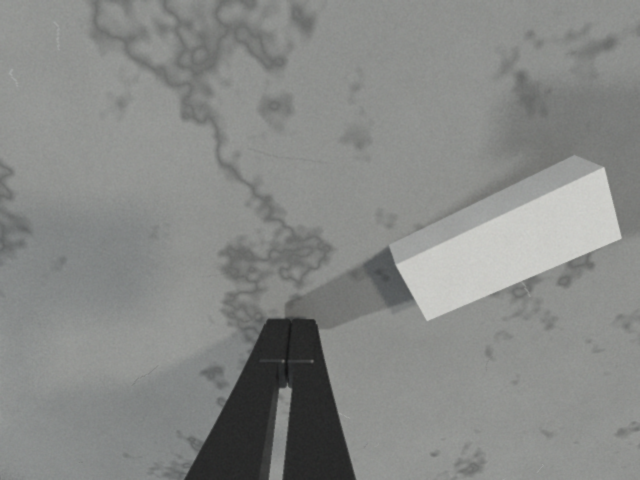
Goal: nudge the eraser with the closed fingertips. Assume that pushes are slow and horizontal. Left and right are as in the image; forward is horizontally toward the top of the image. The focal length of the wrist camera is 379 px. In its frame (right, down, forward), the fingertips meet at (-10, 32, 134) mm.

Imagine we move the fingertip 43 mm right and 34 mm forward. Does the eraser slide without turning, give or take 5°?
No.

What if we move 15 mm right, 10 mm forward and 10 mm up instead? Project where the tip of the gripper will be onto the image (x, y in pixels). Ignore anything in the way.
(336, 327)
